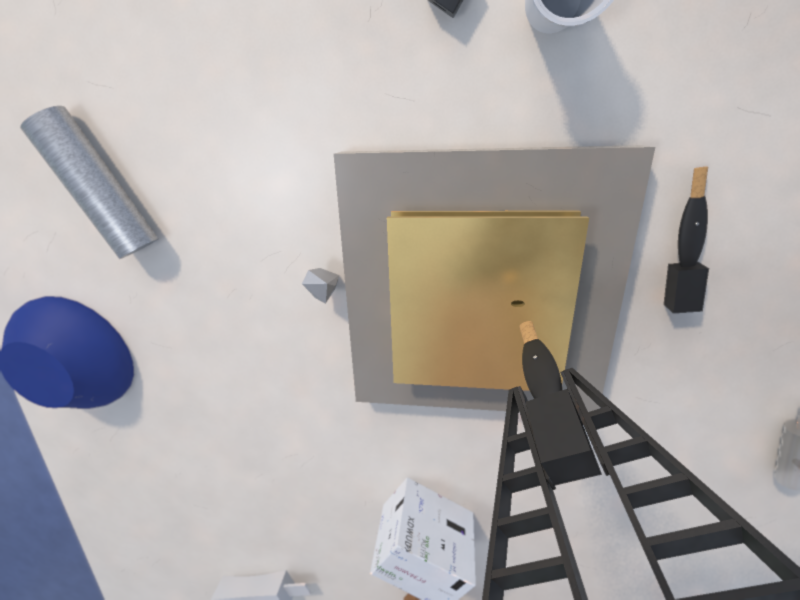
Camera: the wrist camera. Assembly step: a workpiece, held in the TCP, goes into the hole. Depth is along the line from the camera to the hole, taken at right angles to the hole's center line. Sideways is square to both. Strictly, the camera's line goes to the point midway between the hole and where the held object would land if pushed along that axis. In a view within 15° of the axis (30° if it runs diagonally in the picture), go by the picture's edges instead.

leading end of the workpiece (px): (525, 324)
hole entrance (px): (517, 303)
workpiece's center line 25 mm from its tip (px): (538, 363)
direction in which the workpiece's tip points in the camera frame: [0.09, -0.51, 0.85]
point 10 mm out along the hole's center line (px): (520, 312)
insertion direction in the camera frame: [0.13, -0.41, 0.90]
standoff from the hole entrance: 24.4 mm
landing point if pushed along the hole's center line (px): (518, 300)
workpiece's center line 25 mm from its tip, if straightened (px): (536, 356)

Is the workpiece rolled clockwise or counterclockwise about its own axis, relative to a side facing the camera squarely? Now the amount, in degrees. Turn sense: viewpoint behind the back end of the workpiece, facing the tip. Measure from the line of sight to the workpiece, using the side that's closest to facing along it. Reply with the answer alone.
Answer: 6° counterclockwise

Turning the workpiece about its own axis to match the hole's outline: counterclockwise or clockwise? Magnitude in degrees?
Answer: 27° clockwise

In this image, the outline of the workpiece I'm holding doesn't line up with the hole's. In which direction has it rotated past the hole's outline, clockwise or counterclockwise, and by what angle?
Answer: Counterclockwise, 27°.

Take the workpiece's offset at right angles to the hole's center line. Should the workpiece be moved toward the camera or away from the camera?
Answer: away from the camera

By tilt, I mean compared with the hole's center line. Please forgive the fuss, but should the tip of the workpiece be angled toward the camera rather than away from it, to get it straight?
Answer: No

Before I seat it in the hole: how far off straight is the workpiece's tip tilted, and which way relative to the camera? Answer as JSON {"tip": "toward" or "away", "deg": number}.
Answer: {"tip": "toward", "deg": 7}
